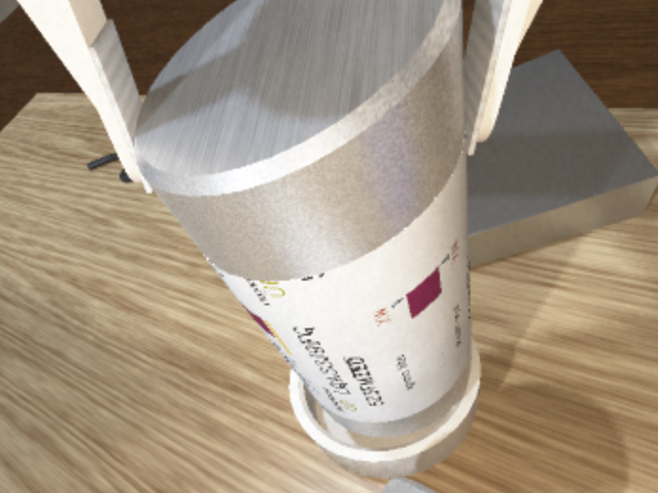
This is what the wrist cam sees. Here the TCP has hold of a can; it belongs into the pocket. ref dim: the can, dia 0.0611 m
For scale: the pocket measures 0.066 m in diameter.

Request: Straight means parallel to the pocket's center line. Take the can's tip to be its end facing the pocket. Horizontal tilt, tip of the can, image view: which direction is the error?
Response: Right
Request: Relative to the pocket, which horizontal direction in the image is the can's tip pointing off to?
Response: Right
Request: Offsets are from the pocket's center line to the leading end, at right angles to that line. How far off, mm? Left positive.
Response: -4.4 mm
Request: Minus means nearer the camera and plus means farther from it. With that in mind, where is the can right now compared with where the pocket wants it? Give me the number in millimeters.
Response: -2.7 mm
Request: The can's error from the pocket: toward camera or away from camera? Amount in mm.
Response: Toward camera, 2.7 mm.
